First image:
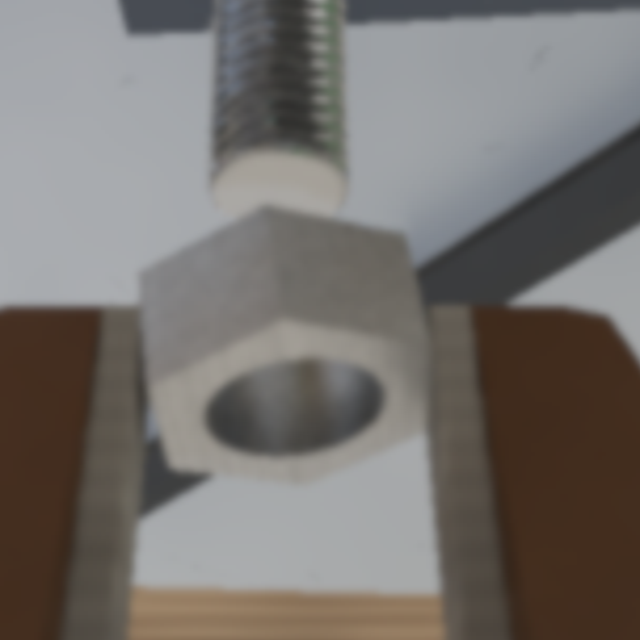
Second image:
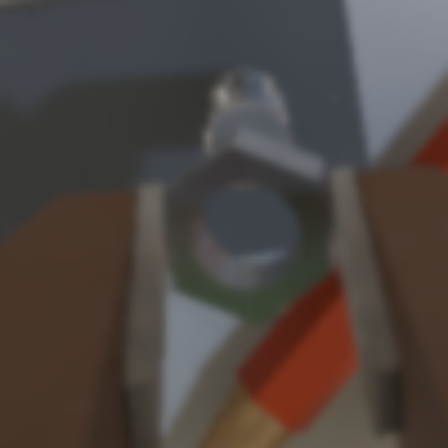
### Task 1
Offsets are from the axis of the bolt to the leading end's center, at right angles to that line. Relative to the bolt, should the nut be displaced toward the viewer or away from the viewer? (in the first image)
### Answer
Away from the viewer
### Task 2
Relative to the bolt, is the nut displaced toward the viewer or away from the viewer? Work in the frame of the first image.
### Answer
Toward the viewer
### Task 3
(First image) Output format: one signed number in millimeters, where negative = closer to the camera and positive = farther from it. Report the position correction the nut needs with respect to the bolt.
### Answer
4.0
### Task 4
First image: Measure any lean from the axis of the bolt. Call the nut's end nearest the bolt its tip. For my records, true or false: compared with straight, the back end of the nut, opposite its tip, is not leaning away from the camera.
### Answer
True
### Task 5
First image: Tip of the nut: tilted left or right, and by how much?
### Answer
Left by 7.1°
